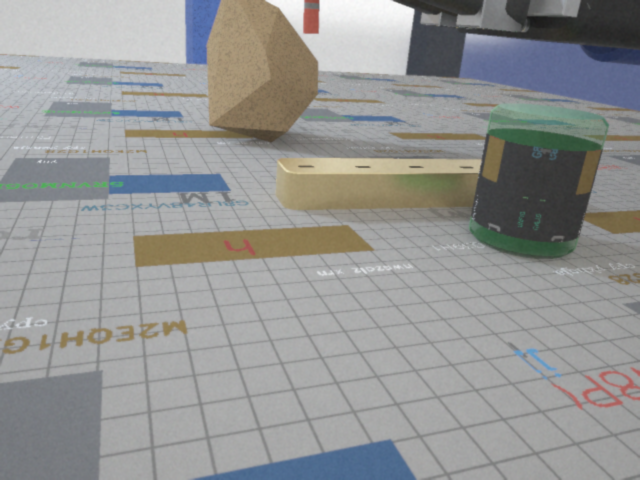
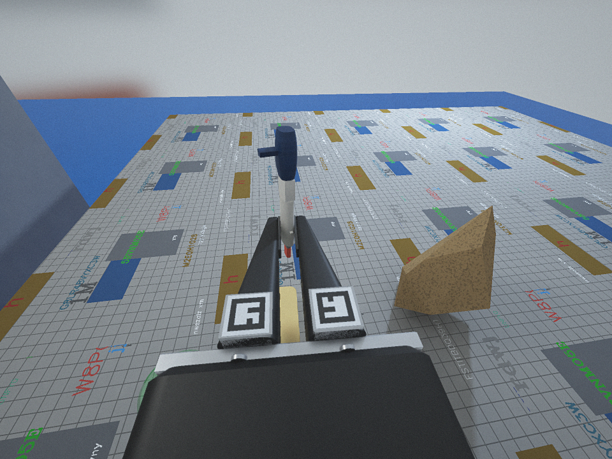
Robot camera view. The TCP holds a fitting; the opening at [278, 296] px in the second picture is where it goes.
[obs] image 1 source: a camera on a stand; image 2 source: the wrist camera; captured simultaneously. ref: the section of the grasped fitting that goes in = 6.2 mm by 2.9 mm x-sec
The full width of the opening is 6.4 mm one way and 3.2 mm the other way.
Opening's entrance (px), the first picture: (306, 166)
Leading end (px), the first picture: (310, 33)
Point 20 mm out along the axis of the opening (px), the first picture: (309, 113)
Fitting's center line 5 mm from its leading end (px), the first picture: (311, 19)
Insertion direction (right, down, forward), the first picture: [-0.08, 0.93, 0.37]
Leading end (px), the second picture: (287, 254)
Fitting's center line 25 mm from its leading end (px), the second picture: (287, 223)
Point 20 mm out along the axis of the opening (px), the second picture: (276, 280)
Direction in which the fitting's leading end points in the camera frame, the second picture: [-0.03, 0.78, 0.62]
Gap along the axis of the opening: 46.8 mm
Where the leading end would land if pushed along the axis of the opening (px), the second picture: (289, 296)
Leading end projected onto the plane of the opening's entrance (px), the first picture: (302, 161)

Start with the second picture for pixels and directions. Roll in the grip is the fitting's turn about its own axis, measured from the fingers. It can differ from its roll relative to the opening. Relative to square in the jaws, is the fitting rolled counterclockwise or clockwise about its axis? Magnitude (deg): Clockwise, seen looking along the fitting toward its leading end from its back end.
Can't tell exactly from this view: somewhere between 6.0° counterclockwise and 35.0° counterclockwise. A closer look or another angle would help.

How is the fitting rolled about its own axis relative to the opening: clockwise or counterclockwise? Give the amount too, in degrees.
Unclear from this view: somewhere between 6.0° counterclockwise and 35.0° counterclockwise. I'd look again from closer, or from another side.

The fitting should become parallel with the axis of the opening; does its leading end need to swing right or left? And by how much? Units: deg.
1.2° right

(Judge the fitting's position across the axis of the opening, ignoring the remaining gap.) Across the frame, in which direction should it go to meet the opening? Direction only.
left

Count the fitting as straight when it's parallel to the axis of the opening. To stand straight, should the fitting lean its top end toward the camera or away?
toward

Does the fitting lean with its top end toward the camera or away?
away
